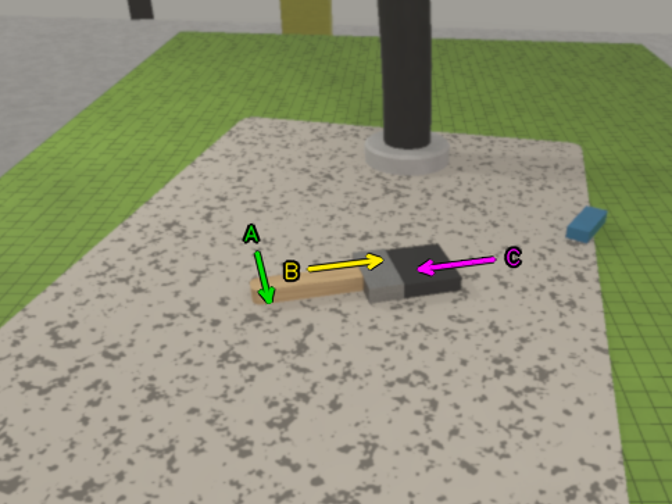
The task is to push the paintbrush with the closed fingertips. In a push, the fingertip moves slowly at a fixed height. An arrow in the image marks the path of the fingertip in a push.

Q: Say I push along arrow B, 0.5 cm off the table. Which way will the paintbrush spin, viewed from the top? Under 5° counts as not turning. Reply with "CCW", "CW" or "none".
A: CW
